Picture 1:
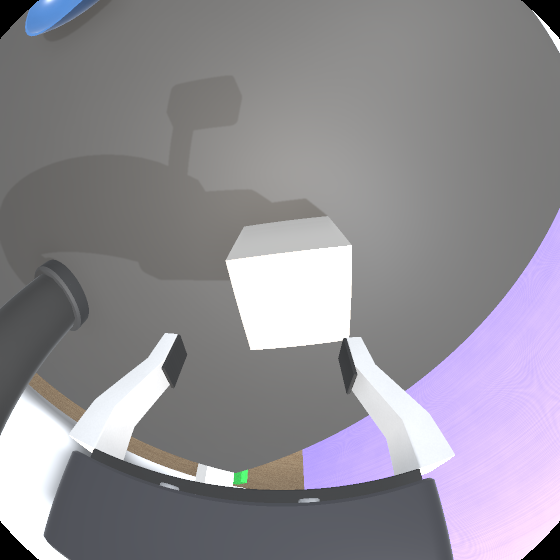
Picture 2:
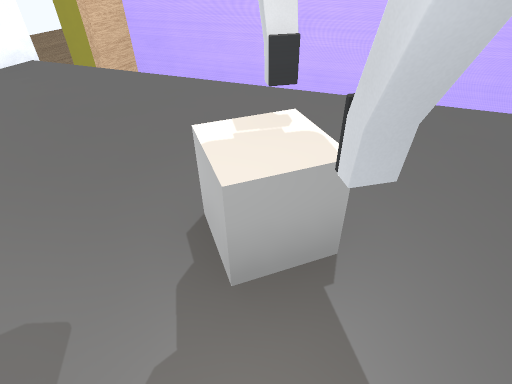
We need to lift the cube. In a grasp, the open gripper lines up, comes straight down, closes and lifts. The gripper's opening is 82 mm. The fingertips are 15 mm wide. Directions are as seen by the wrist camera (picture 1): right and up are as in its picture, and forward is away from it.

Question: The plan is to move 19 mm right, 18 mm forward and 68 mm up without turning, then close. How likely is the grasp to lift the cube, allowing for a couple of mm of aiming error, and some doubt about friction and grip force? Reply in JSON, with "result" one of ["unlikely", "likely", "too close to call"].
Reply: {"result": "too close to call"}

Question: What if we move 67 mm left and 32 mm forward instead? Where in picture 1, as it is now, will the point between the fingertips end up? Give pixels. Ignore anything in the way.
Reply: (168, 330)

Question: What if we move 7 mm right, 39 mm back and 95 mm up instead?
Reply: (271, 122)

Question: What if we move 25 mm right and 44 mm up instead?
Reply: (311, 260)

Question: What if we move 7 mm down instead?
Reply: (260, 362)
